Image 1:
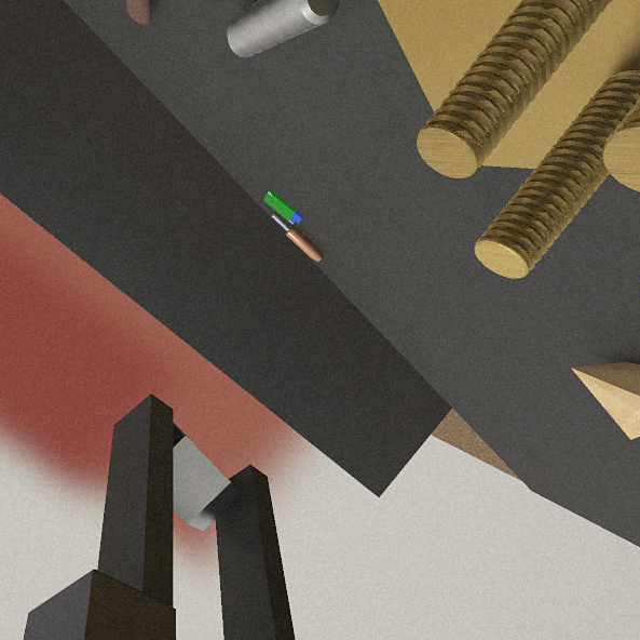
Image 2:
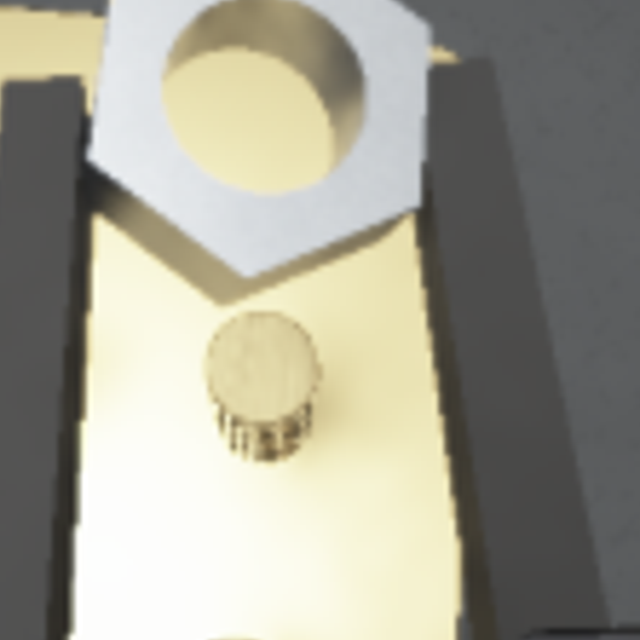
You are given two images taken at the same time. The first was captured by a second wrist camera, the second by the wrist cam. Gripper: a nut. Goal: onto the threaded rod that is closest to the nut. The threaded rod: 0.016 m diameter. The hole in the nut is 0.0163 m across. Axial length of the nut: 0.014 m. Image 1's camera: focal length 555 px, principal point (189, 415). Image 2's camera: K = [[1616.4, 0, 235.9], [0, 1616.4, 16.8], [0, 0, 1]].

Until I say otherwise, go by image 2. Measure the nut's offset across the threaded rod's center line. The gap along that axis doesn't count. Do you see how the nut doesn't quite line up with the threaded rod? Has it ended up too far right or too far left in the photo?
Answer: It's ended up too far left.
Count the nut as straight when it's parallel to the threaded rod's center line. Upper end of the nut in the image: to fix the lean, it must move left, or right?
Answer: left
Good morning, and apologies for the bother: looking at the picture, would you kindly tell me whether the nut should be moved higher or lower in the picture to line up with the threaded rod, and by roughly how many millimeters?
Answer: Lower, by 5.8 mm
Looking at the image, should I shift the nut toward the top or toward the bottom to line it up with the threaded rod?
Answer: Shift it toward the bottom of the image.
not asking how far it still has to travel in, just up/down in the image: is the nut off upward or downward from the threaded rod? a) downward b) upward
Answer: b
